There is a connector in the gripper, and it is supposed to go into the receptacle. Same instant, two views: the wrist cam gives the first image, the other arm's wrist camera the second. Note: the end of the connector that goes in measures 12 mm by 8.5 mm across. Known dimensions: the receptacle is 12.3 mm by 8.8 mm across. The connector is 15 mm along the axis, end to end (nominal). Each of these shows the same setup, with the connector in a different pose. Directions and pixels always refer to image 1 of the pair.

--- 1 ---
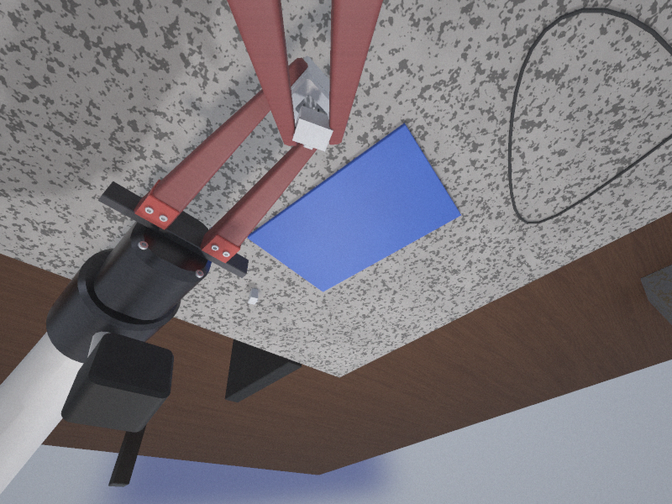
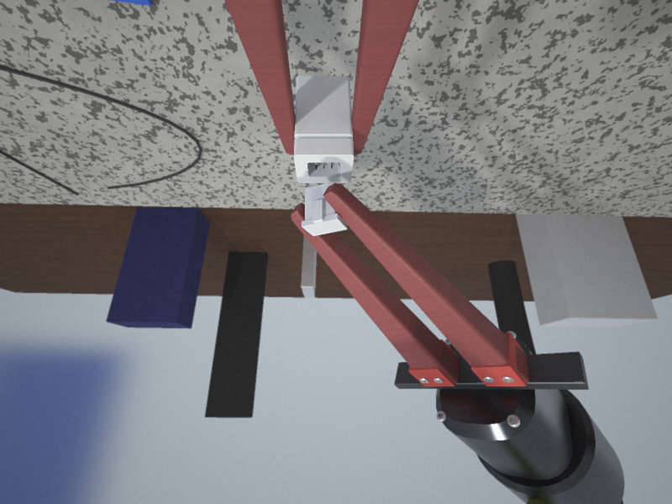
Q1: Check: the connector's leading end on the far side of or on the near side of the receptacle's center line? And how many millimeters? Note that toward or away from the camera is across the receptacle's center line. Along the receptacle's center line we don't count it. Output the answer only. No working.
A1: 0.0 mm

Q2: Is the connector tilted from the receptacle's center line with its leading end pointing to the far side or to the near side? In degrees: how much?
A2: 0 deg

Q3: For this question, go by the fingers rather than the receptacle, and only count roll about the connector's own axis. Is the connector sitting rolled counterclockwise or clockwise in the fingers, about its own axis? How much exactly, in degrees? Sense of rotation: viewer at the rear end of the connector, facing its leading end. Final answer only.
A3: Clockwise, 22 deg
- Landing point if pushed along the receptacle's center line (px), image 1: [311, 112]

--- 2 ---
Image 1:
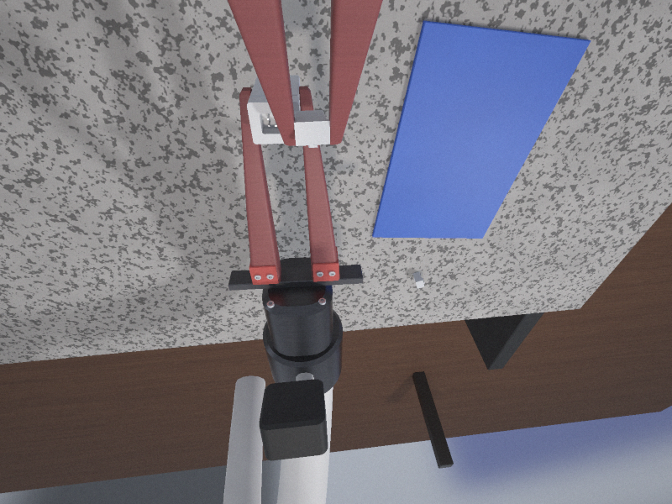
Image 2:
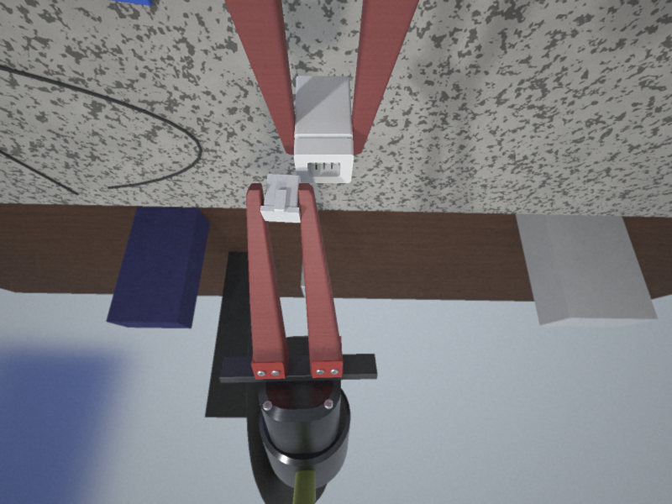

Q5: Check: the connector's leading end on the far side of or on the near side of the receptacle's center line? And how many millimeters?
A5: Near side, 4.3 mm

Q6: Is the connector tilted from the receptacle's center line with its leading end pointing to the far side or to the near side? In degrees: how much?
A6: Far side, 4 deg

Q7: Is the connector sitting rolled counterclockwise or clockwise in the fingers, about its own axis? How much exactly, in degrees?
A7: 0 deg
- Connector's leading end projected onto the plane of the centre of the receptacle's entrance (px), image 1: [309, 118]

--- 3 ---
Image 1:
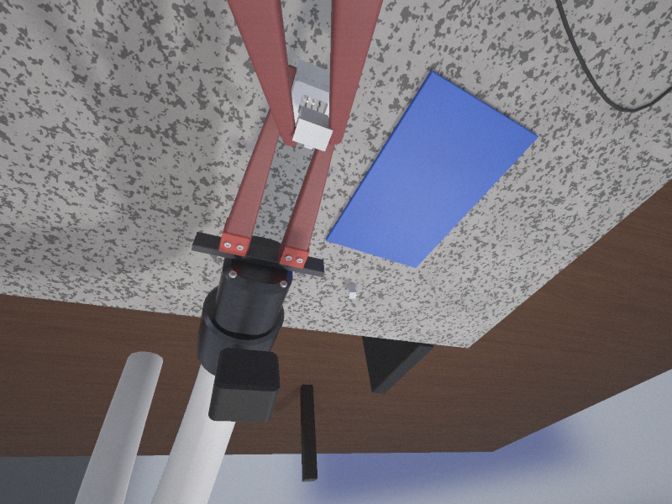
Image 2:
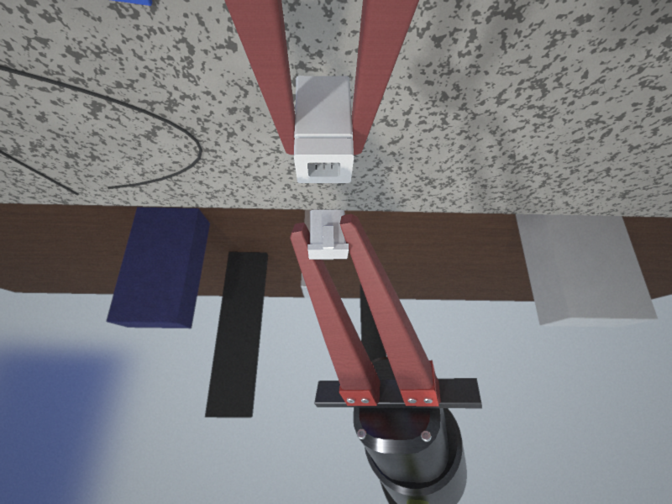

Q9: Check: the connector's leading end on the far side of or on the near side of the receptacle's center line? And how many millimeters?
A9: Near side, 1.7 mm

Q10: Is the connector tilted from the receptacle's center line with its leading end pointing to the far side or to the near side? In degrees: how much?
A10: 0 deg

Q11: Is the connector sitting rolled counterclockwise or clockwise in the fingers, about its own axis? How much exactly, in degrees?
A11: Clockwise, 21 deg
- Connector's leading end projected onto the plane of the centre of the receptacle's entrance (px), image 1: [311, 104]

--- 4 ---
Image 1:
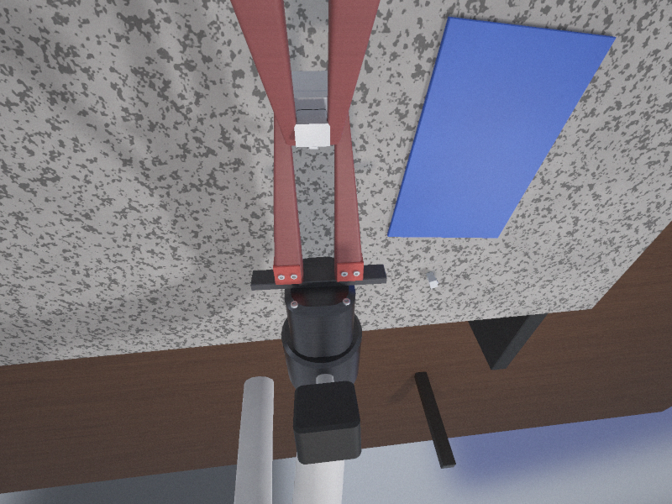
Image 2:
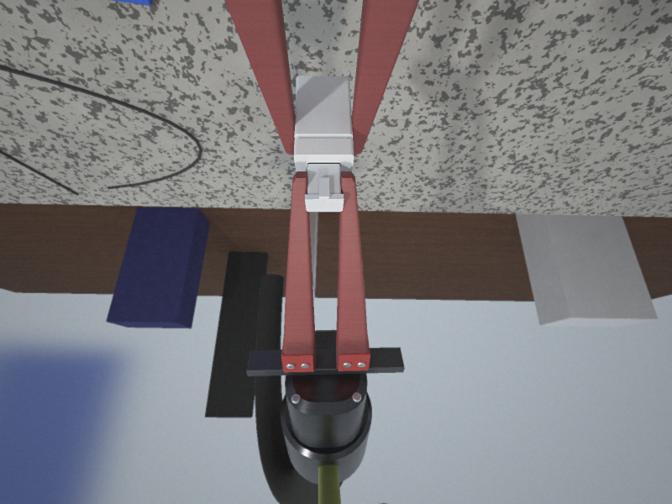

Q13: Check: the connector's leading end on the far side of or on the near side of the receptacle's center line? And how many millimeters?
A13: 0.0 mm

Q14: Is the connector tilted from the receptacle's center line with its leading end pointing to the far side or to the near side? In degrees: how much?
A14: 0 deg

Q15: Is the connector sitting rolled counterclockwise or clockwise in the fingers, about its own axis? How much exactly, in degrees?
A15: 0 deg
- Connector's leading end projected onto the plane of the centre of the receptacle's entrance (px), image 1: [311, 119]

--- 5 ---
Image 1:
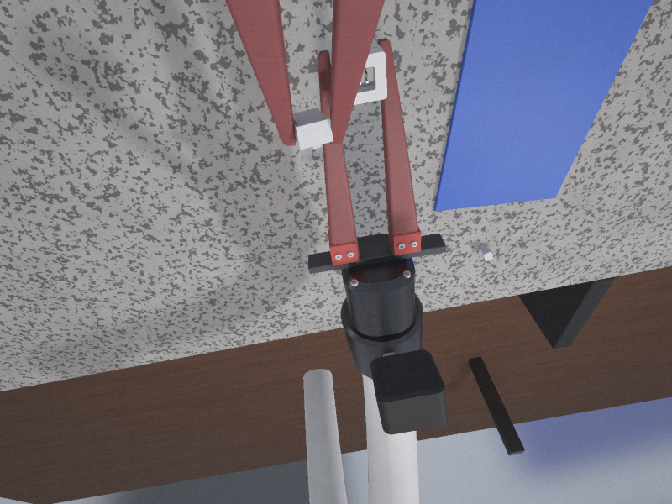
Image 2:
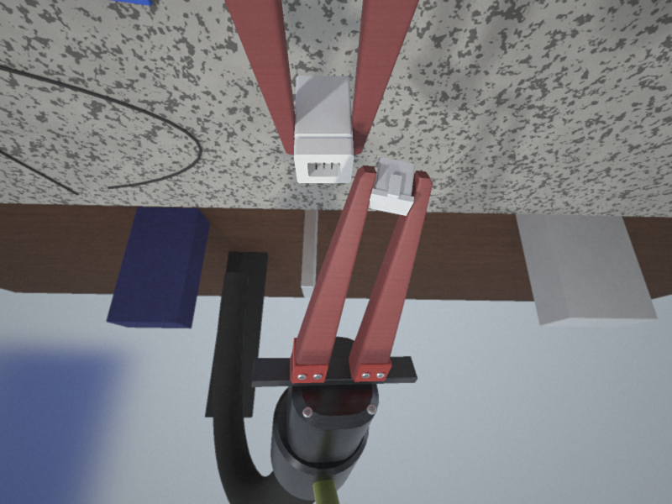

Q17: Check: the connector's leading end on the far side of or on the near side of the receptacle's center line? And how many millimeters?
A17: Far side, 8.6 mm

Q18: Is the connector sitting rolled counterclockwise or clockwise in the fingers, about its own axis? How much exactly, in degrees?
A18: Counterclockwise, 8 deg
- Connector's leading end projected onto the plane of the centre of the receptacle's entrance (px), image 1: [306, 115]

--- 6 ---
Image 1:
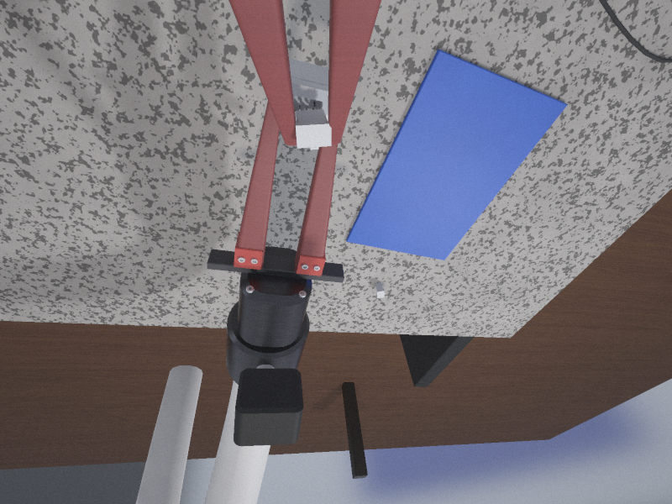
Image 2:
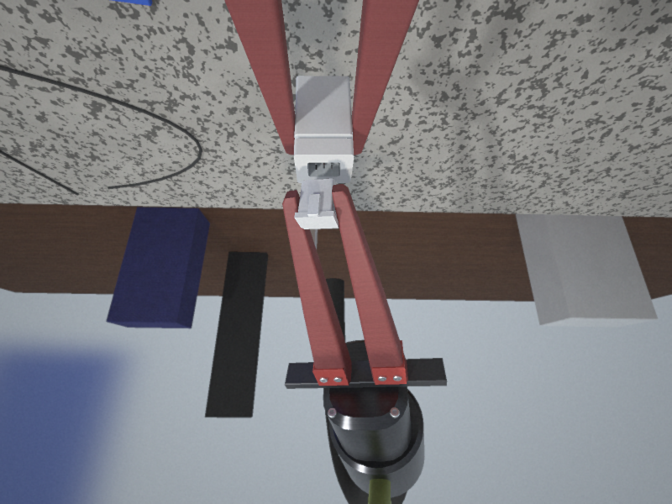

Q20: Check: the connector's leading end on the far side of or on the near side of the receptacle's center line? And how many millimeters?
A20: Far side, 1.6 mm

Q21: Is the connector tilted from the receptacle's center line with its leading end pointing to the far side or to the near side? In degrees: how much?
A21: Near side, 1 deg

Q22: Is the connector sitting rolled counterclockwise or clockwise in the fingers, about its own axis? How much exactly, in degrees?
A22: 0 deg
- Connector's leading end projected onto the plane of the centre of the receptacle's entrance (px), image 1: [309, 112]
